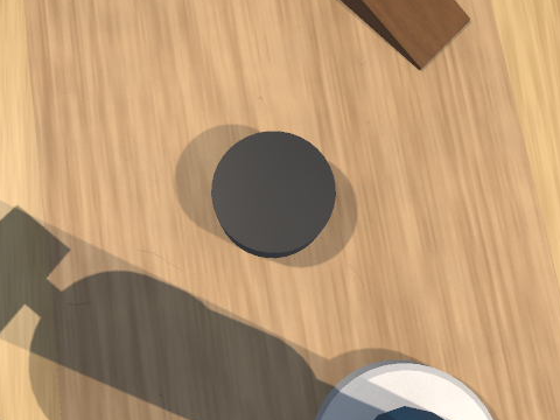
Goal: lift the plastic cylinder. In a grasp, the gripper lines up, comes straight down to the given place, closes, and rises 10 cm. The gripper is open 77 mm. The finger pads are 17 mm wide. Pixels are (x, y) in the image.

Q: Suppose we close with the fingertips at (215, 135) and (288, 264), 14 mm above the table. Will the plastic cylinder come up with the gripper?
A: Yes.
